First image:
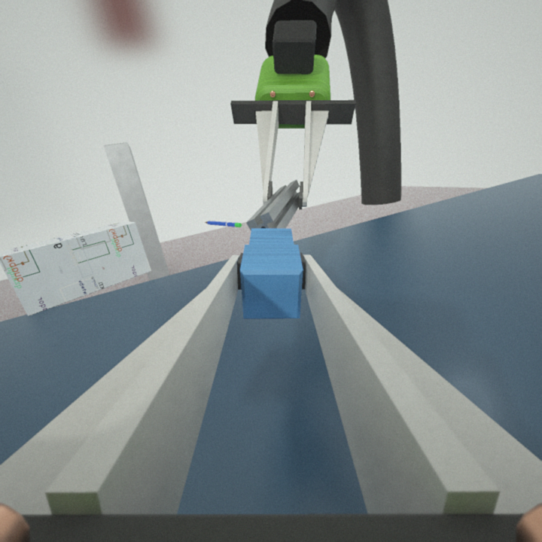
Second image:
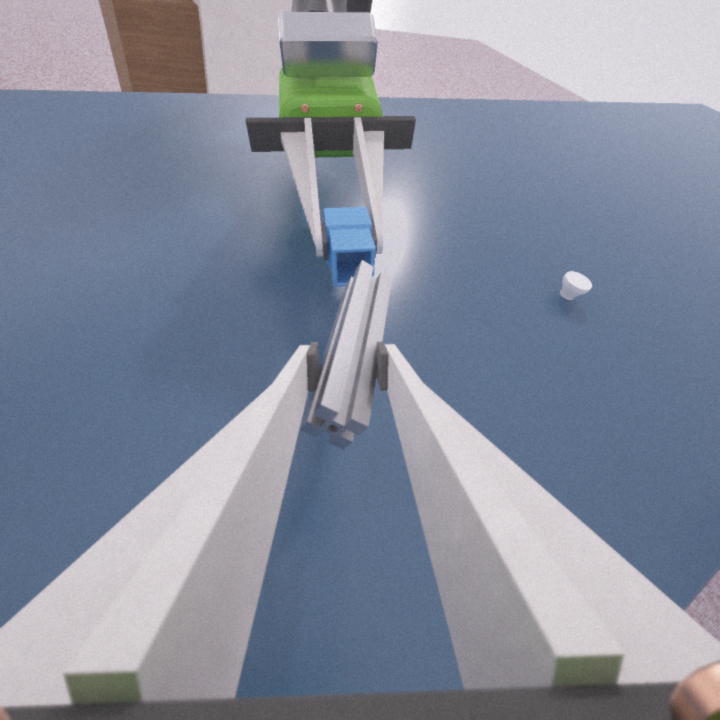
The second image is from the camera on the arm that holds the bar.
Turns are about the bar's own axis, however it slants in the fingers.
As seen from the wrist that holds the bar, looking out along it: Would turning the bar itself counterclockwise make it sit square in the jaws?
yes
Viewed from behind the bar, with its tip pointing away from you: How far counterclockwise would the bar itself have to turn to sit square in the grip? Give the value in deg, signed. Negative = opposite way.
28.6
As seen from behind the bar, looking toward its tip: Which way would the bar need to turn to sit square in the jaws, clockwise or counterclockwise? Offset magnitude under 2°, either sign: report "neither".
counterclockwise
